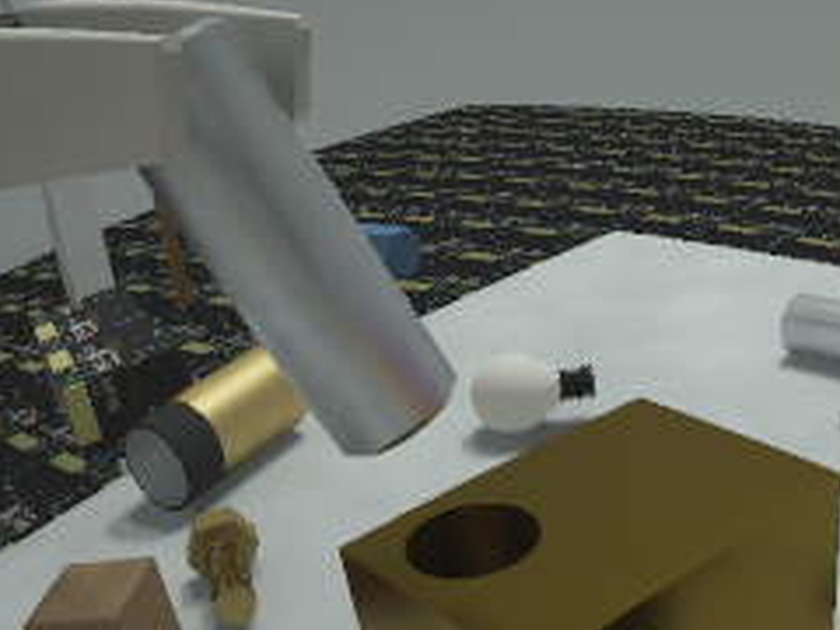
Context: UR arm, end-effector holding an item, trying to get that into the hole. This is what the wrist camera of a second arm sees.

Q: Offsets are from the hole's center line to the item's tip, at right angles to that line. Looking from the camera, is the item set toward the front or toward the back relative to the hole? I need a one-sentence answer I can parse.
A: It is set toward the back.
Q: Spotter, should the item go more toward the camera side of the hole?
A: Yes
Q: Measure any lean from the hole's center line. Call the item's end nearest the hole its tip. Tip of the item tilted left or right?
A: Right
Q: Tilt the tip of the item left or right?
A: Left
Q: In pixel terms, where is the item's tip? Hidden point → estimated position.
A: (403, 420)
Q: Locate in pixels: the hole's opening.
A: (472, 539)
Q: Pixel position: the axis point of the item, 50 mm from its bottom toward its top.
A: (239, 182)
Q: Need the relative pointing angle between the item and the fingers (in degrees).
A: 62°
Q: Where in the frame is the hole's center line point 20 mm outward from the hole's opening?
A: (455, 441)
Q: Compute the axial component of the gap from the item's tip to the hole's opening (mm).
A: 24.5 mm
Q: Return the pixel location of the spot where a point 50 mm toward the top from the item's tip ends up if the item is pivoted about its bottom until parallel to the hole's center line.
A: (357, 136)
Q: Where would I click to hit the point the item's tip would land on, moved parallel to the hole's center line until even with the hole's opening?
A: (426, 538)
